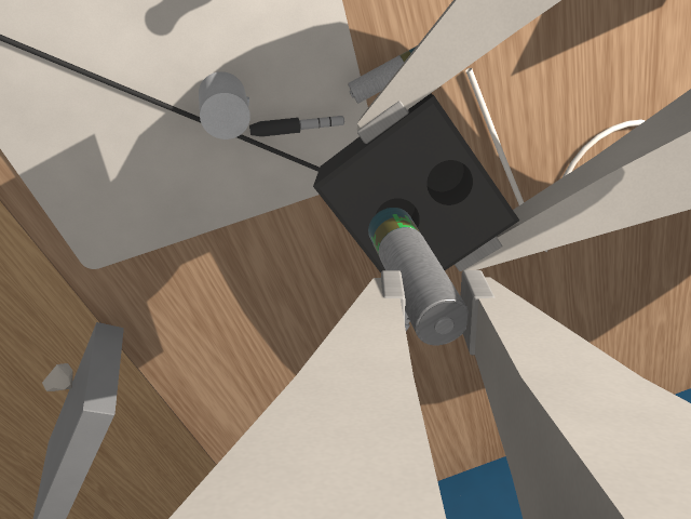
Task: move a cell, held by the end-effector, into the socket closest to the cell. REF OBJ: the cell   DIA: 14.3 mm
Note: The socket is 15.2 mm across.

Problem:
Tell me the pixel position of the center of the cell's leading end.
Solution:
(389, 227)
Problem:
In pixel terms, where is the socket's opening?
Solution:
(397, 220)
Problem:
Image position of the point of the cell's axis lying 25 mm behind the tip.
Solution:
(413, 269)
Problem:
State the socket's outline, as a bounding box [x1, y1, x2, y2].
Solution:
[374, 198, 419, 241]
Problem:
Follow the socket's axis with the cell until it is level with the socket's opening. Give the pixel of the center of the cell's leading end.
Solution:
(388, 214)
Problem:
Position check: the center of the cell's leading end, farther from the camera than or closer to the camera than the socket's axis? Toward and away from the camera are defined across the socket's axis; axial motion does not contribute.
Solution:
closer
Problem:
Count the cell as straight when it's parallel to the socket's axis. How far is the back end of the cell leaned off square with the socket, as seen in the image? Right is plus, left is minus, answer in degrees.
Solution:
11°
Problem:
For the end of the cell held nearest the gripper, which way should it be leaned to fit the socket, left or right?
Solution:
left
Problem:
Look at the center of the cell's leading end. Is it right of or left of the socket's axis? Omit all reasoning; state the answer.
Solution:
left
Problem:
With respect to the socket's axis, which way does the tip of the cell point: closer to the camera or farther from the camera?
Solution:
closer
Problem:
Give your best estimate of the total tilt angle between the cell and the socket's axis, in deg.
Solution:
18
